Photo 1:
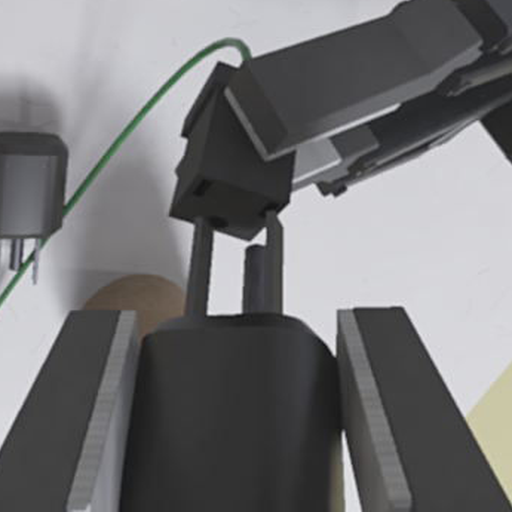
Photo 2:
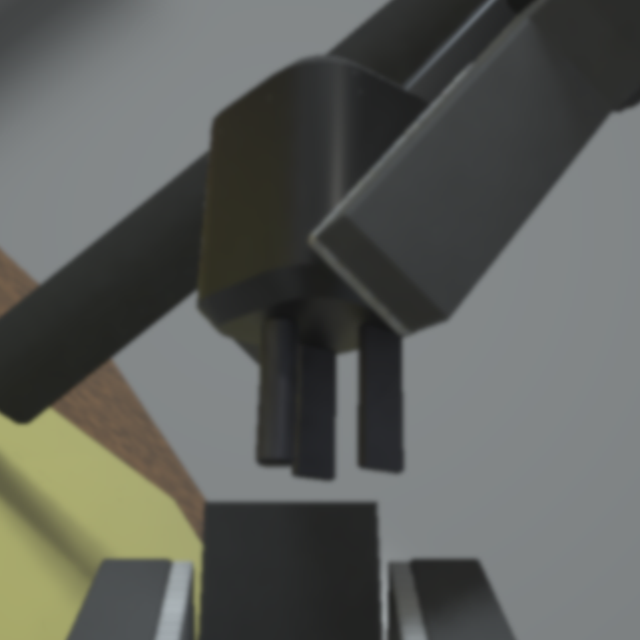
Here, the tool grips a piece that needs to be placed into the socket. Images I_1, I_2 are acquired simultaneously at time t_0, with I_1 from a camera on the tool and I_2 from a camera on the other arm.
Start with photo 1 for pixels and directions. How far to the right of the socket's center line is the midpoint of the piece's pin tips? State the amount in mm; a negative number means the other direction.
4.7
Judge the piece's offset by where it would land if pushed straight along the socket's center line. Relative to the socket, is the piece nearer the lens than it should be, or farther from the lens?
Nearer
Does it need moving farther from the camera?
Yes.
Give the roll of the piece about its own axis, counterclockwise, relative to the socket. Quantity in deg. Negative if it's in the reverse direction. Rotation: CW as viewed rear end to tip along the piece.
38
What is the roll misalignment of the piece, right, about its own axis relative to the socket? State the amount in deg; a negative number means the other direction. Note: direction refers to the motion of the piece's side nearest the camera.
-38
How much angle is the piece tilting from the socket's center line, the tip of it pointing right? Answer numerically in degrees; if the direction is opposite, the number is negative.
-6
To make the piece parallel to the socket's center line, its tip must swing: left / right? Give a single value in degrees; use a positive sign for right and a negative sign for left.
6
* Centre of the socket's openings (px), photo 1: [225, 210]
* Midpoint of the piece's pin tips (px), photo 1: [248, 233]
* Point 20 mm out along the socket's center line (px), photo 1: [205, 319]
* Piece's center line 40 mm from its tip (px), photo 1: [234, 505]
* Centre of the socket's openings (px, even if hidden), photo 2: [290, 515]
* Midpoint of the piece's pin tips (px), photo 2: [313, 471]
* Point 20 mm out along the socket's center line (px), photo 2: [290, 359]
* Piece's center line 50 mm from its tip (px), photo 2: [322, 112]
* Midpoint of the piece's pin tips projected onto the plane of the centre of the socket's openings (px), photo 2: [314, 509]
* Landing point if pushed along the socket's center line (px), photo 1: [251, 211]
